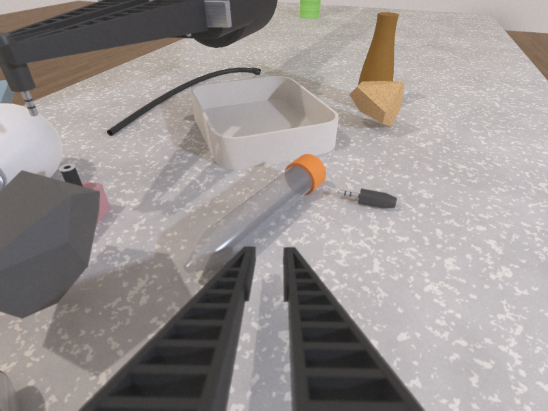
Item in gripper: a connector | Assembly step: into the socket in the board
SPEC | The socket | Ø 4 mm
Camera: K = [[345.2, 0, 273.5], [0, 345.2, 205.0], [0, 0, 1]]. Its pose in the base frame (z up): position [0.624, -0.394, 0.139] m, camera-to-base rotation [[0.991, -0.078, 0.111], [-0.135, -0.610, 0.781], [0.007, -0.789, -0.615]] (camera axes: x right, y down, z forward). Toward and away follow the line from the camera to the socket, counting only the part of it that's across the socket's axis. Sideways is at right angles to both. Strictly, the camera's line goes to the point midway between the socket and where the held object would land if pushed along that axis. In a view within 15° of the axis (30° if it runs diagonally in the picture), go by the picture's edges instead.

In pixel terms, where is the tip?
(34, 115)
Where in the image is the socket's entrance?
(67, 167)
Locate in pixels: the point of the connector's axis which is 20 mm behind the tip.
(17, 74)
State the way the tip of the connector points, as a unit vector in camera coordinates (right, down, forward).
[-0.05, 0.77, 0.64]
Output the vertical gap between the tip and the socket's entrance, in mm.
32
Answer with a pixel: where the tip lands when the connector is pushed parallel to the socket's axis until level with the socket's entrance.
(59, 171)
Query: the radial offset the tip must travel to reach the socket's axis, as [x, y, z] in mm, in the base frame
[3.0, 3.5, 0.0]
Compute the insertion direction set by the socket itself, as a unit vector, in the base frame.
[0.00, 0.00, -1.00]
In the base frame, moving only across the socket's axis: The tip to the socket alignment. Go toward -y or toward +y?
+y
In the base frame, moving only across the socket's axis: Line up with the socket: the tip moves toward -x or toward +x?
+x
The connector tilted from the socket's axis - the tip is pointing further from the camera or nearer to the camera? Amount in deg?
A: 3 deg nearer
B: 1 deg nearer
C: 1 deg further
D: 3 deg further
D
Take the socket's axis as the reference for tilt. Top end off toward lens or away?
toward
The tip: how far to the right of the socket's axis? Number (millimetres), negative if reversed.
-4
